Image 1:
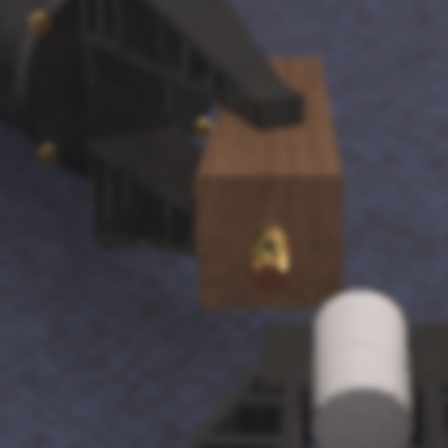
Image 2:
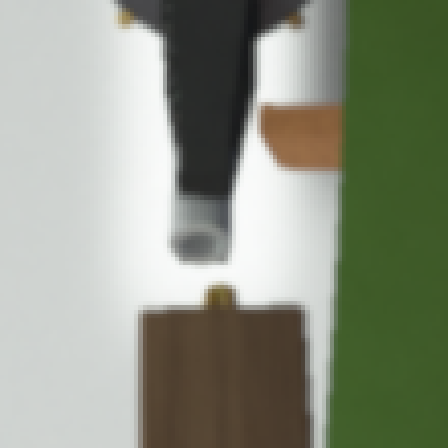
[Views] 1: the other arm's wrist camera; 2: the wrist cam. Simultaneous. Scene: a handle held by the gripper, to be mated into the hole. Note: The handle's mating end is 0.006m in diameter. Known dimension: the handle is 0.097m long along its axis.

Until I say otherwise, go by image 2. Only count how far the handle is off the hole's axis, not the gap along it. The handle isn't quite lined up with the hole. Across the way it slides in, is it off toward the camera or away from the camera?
toward

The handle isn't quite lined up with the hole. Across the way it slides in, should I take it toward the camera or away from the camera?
away
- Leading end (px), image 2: (220, 293)
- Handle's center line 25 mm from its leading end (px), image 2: (224, 421)
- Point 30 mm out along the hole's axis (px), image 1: (357, 235)

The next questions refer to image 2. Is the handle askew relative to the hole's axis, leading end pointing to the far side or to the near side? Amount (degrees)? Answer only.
Far side, 2.2°
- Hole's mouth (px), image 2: (200, 246)
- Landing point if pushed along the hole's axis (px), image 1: (259, 351)
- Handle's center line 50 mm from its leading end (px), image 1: (274, 167)
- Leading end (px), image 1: (268, 277)

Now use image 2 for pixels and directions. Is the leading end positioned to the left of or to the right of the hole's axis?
Right

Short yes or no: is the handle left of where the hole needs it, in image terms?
No
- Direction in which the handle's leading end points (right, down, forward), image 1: [0.03, 0.34, -0.94]
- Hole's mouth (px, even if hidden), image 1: (359, 329)
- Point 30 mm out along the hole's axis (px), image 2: (196, 380)
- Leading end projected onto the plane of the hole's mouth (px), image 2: (221, 192)

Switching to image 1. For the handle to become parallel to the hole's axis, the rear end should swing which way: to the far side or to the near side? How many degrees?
Near side, 2.1°

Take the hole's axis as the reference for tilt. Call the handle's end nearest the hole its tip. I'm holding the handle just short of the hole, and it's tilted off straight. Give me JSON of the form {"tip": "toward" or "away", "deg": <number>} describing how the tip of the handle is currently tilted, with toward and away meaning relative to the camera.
{"tip": "toward", "deg": 2.1}
